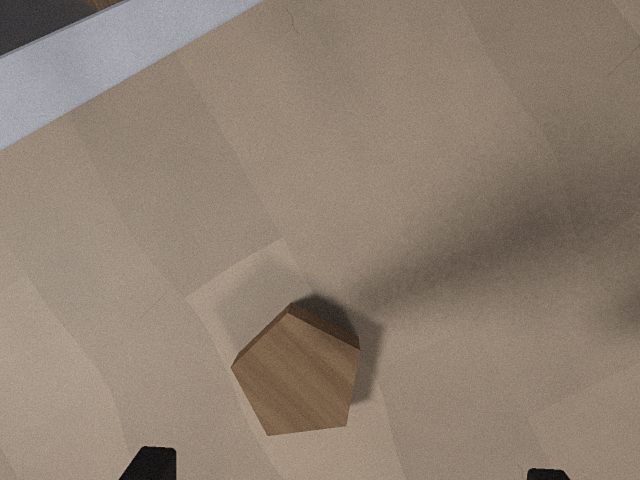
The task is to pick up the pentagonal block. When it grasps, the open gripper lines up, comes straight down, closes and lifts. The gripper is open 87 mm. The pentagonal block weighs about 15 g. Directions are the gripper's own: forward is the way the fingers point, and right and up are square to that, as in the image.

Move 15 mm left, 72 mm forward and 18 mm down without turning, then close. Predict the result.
It's held firmly, and lifts cleanly.

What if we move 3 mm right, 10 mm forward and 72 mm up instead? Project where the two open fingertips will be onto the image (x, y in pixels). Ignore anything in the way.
(200, 181) and (546, 195)

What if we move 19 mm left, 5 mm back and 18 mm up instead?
(93, 405) and (460, 425)

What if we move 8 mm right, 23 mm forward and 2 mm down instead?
(227, 430) and (522, 446)

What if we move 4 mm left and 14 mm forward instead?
(179, 438) and (493, 456)

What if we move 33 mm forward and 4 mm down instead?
(209, 418) and (484, 433)
